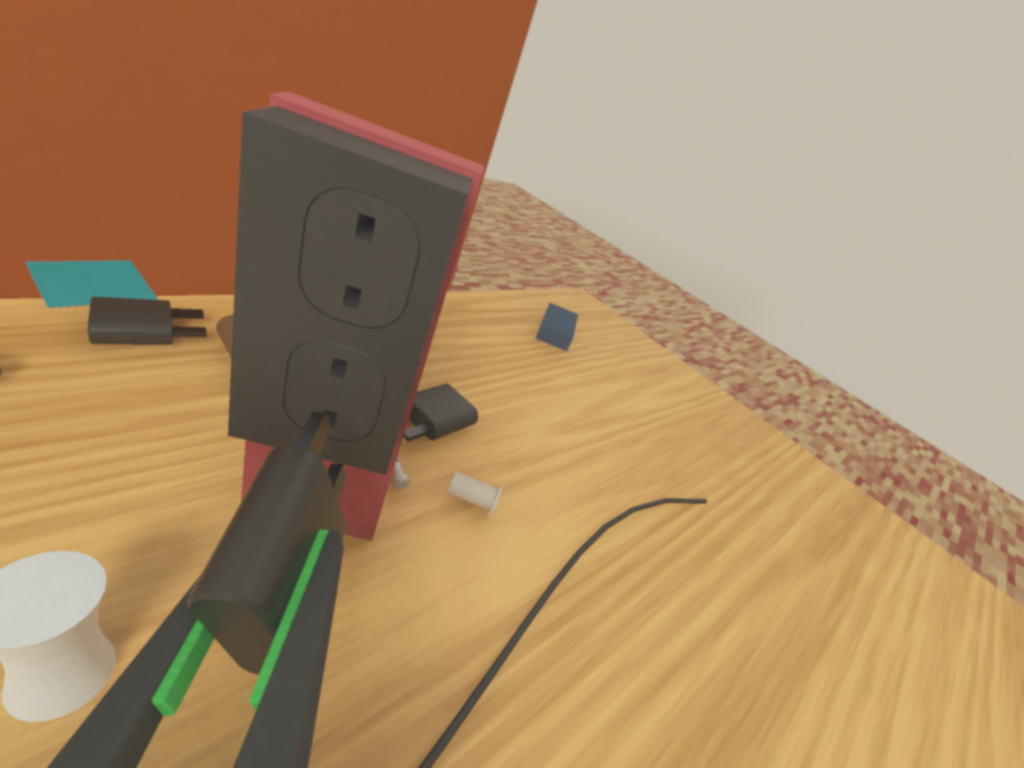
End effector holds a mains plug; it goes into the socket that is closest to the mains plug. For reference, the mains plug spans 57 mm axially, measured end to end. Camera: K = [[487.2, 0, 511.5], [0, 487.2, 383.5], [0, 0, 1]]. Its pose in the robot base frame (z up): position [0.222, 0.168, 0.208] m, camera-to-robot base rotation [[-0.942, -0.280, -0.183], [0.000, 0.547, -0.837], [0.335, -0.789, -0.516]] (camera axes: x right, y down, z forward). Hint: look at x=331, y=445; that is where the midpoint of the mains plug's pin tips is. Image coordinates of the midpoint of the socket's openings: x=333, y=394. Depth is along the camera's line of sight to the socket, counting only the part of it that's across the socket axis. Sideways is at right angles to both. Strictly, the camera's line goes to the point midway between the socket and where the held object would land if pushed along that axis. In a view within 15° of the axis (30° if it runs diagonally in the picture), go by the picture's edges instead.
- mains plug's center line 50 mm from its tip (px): x=261, y=608
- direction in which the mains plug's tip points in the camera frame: [0.03, -0.64, 0.77]
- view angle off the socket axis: 39°
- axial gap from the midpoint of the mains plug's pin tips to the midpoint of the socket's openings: 23.7 mm
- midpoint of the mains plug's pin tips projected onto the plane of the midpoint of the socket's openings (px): x=352, y=399
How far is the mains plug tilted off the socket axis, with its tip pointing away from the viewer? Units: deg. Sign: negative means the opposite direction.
-6
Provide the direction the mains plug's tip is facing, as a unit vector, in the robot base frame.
[0.01, -0.99, 0.11]
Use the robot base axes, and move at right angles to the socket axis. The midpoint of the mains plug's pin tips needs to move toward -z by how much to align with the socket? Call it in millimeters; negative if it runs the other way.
-0.2
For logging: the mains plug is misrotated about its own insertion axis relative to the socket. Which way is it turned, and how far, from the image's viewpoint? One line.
counterclockwise 20 degrees
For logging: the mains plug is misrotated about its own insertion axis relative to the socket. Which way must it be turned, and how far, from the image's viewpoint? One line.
clockwise 20 degrees
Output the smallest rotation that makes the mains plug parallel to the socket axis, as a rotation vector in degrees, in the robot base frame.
[6, 0, -1]
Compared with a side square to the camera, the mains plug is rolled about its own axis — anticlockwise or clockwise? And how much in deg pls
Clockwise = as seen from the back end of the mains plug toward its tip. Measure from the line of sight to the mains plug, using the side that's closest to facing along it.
anticlockwise, 28°
